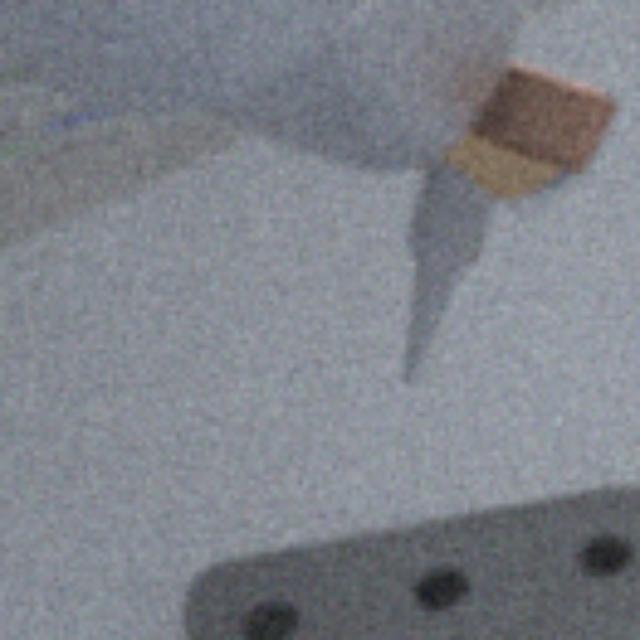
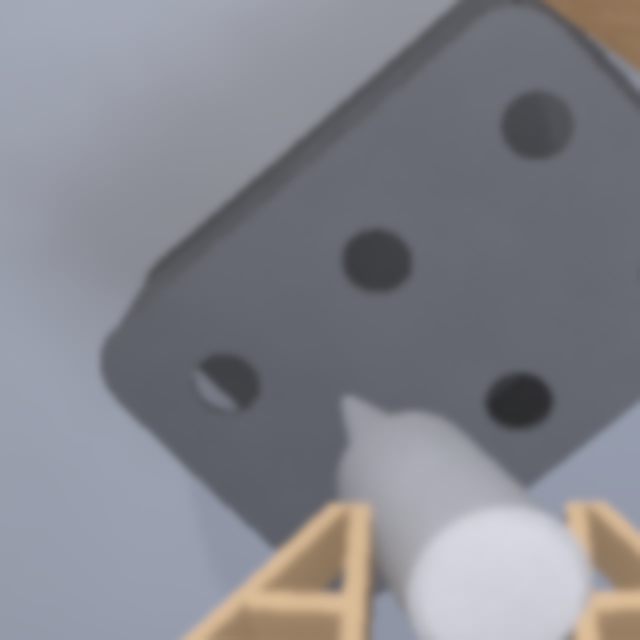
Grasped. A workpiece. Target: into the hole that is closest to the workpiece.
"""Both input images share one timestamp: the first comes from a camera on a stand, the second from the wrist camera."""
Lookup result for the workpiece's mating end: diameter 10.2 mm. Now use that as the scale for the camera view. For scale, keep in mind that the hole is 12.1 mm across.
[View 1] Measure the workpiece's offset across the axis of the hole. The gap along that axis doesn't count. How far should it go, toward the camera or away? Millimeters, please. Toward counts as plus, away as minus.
+1.8 mm

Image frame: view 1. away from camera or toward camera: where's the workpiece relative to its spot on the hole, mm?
away from camera, 1.8 mm

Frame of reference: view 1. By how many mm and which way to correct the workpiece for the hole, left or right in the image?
2.3 mm left

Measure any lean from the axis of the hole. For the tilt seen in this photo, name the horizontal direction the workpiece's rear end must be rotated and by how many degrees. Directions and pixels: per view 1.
Left, 18.9°

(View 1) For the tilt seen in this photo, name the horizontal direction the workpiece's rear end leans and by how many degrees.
Right, 18.9°

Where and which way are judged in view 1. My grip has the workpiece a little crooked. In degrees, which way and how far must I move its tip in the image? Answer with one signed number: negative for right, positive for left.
-18.9°
